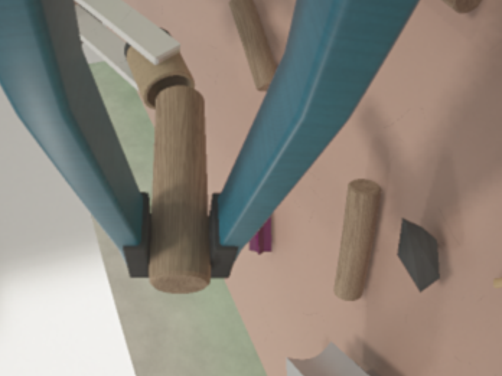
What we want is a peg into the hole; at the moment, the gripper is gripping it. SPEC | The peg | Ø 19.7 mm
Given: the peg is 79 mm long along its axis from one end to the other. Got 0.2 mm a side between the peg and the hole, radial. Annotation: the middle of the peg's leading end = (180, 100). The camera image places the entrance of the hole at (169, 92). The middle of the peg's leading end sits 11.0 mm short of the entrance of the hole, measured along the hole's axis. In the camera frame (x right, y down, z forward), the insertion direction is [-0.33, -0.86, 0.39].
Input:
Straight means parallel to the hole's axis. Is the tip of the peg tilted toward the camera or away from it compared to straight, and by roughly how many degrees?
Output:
Away from the camera, 7°
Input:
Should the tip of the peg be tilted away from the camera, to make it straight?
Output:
No
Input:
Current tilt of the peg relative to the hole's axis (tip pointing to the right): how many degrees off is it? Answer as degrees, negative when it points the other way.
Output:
18
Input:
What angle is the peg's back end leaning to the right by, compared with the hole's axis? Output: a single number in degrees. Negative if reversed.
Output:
-18
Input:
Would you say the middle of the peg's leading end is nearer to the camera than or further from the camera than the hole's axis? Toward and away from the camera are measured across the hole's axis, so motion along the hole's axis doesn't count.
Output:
Nearer
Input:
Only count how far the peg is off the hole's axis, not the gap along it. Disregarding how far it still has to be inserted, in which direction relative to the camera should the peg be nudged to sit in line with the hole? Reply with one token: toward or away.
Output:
away
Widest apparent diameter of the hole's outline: 47 px
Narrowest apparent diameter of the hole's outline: 30 px
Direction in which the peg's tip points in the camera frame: [0.00, -0.90, 0.44]
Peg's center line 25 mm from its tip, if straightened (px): (201, 147)
